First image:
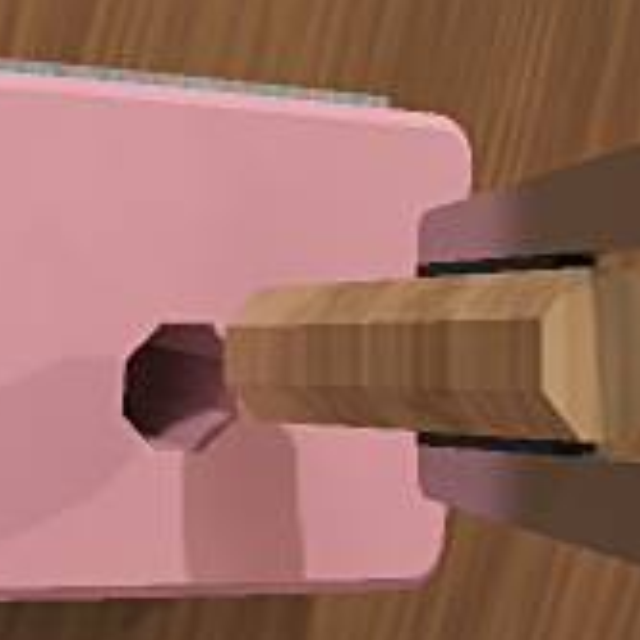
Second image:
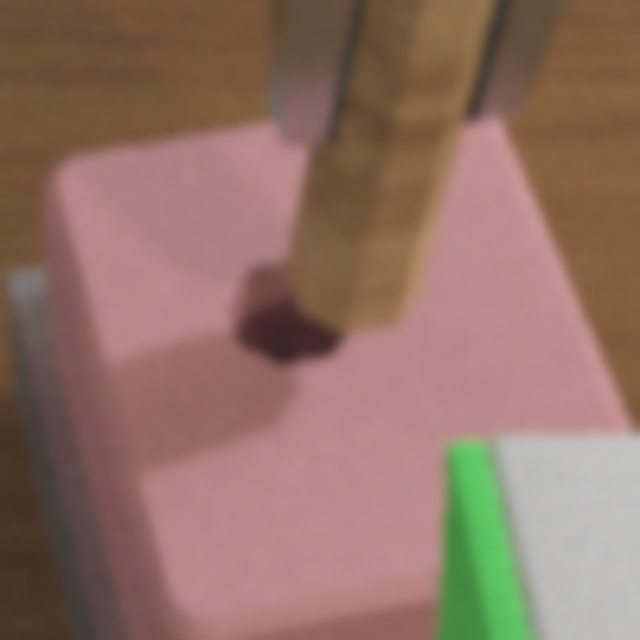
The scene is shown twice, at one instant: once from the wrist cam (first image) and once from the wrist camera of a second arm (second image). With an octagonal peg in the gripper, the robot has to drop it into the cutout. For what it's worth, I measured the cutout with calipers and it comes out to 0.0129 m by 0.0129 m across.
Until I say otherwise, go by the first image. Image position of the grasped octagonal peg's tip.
(282, 354)

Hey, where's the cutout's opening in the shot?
(182, 388)

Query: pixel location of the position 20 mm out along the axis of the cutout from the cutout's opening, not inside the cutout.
(280, 412)

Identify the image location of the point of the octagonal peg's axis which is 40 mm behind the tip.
(535, 354)

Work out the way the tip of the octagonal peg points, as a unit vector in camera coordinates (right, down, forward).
[-0.34, 0.00, 0.94]

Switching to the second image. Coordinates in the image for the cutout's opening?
(290, 311)

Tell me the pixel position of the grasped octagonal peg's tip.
(351, 280)

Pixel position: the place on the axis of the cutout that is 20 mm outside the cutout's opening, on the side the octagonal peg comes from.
(298, 188)

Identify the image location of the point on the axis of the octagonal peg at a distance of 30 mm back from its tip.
(398, 78)

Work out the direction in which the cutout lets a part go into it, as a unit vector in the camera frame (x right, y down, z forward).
[0.01, 0.71, 0.70]

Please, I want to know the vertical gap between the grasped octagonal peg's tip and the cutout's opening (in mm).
10.5 mm

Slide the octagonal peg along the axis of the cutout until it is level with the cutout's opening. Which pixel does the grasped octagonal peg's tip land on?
(345, 343)

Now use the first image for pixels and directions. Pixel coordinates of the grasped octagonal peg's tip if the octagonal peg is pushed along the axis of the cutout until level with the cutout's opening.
(231, 345)

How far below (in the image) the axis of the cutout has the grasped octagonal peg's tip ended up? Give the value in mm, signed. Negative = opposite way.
-5.3

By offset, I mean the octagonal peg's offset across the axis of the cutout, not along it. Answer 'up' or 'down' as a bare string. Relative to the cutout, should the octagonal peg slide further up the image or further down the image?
down

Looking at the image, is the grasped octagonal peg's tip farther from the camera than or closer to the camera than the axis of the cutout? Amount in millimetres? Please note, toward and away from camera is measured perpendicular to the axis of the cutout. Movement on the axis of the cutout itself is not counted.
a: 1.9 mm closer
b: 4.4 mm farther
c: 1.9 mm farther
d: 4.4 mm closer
b

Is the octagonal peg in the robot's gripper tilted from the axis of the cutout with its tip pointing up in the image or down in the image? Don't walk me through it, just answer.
down
